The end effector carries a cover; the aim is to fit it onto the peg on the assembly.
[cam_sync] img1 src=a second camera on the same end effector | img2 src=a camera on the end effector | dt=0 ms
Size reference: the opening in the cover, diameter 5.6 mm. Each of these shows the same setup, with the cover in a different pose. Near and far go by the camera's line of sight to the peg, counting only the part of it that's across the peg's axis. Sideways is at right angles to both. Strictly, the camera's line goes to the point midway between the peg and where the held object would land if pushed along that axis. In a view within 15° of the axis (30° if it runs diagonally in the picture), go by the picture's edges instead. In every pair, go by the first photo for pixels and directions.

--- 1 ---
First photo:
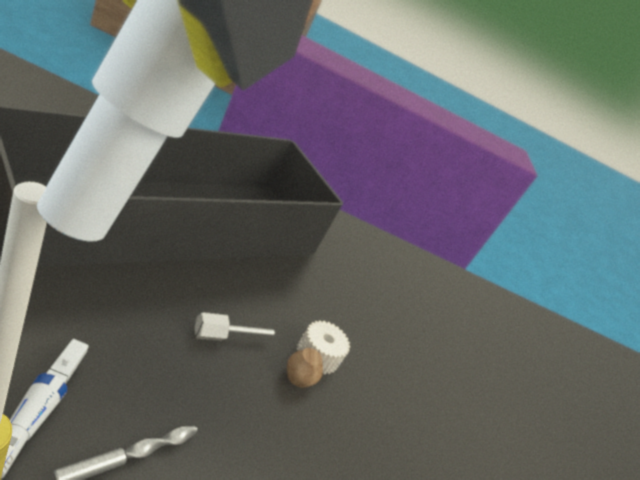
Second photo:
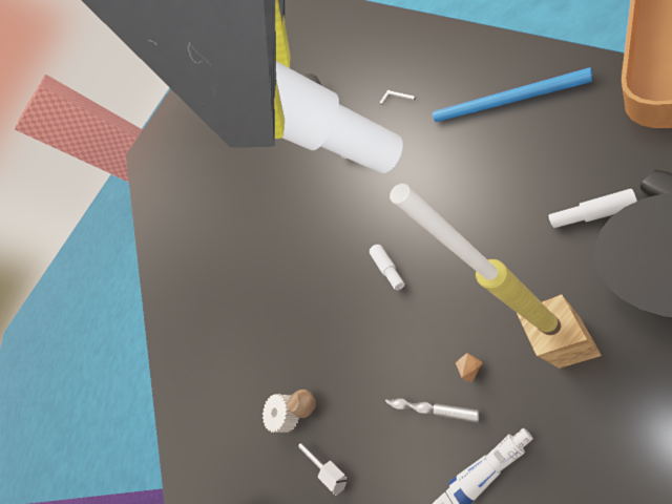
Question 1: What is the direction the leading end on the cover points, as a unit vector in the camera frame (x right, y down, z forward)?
[-0.58, 0.77, 0.27]

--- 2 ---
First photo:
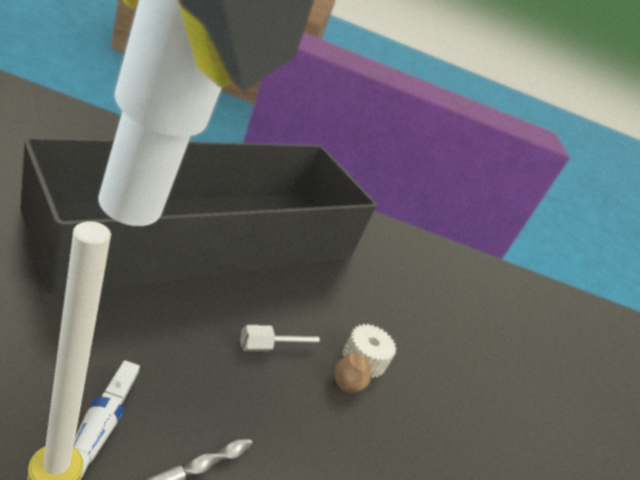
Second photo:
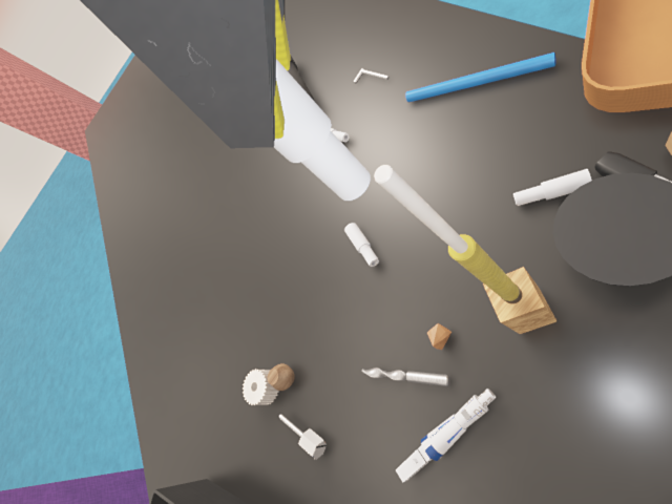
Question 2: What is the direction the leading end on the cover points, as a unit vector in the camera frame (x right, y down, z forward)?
[-0.43, 0.68, 0.59]

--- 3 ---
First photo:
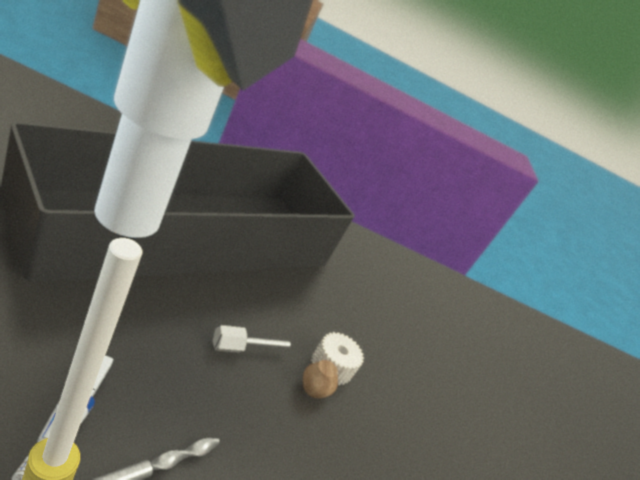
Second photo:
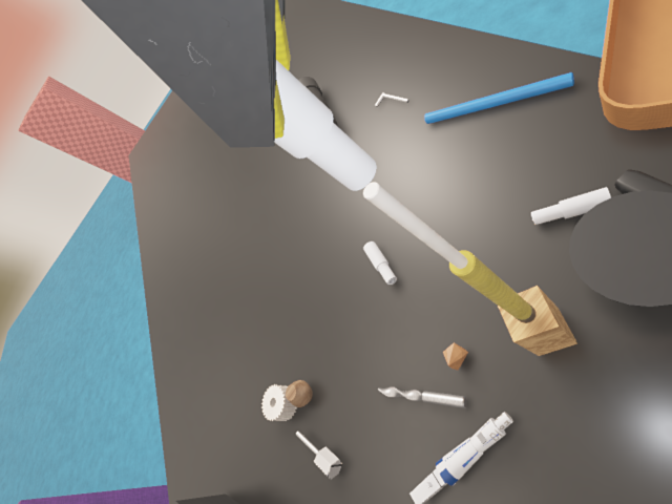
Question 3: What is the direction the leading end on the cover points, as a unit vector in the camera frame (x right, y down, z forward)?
[-0.43, 0.74, 0.52]

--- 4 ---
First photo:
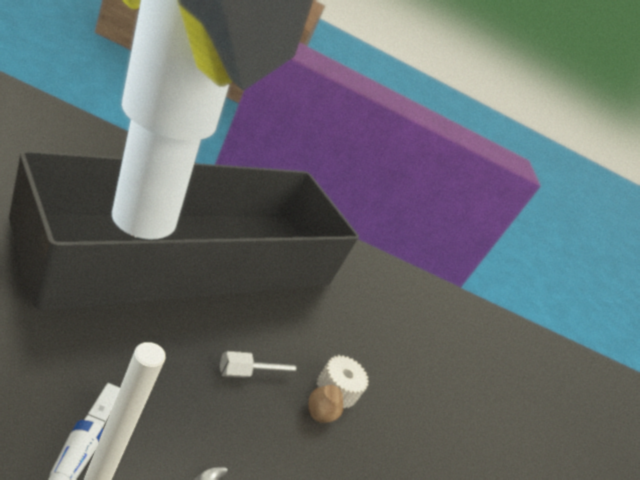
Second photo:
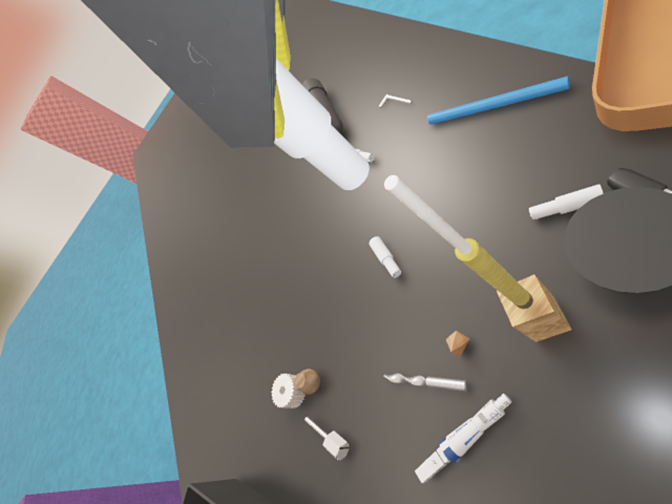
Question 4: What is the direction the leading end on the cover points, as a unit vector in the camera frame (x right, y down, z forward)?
[-0.36, 0.75, 0.56]

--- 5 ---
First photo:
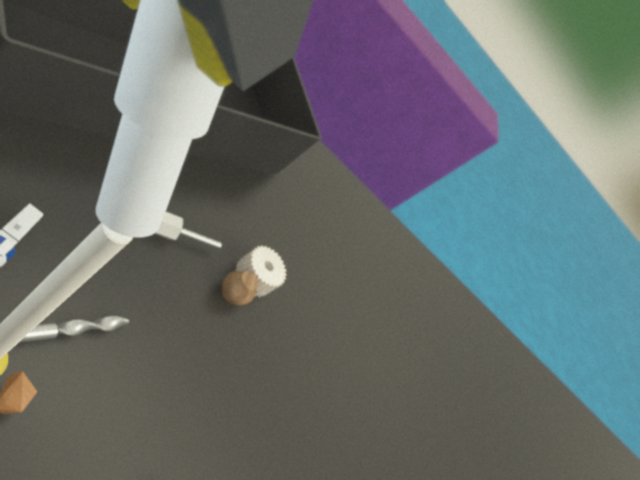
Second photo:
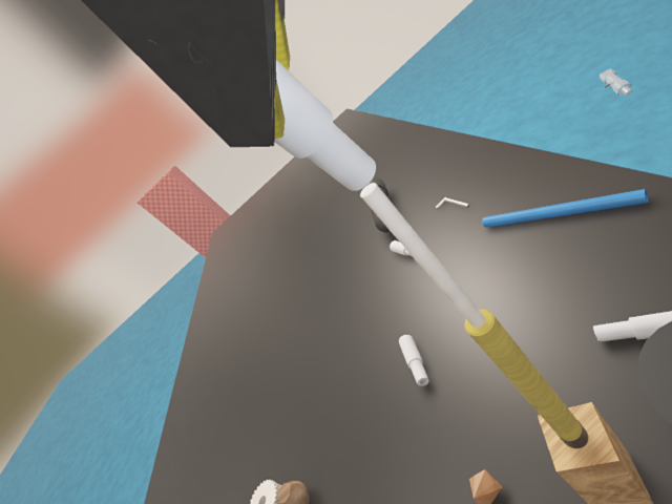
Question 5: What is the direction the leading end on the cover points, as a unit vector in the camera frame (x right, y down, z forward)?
[-0.42, 0.74, 0.52]

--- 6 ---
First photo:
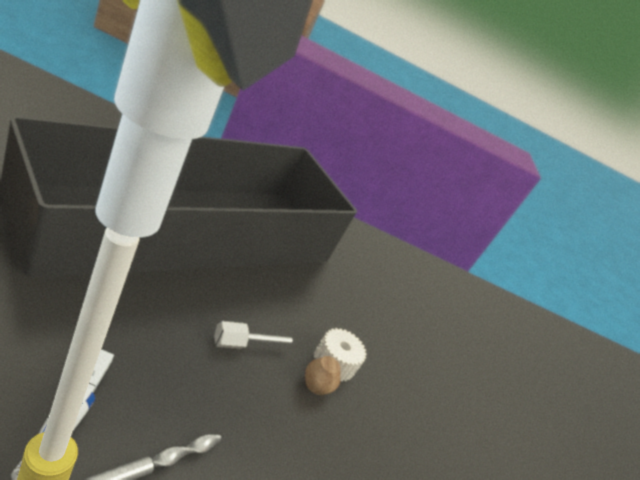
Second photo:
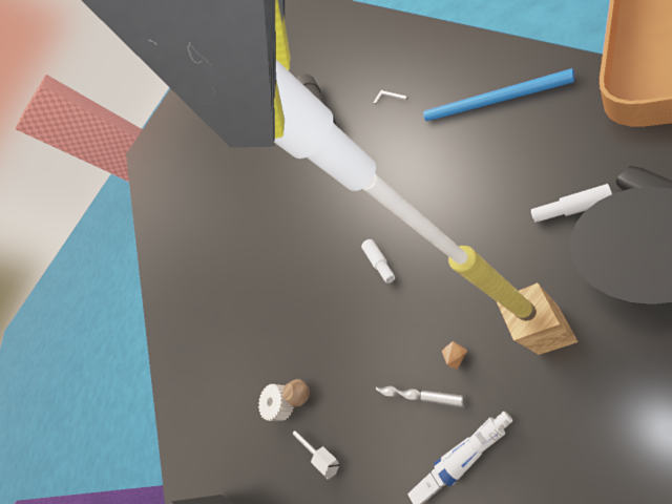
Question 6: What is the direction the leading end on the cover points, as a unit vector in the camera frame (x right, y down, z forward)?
[-0.42, 0.74, 0.52]
